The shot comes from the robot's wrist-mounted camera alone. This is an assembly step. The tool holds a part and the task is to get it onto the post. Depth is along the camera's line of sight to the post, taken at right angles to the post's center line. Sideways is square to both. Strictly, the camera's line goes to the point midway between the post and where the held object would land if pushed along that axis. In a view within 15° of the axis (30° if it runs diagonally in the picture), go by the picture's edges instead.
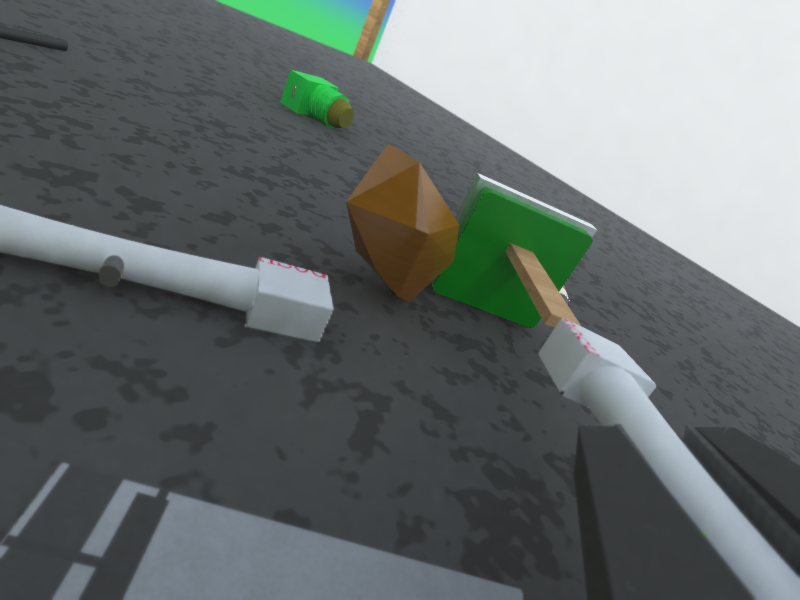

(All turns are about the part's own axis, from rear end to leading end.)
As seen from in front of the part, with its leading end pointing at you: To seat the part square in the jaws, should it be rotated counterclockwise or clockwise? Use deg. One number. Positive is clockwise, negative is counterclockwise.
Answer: 28

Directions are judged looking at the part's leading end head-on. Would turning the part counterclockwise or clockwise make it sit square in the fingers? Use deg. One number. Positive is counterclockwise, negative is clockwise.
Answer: -28
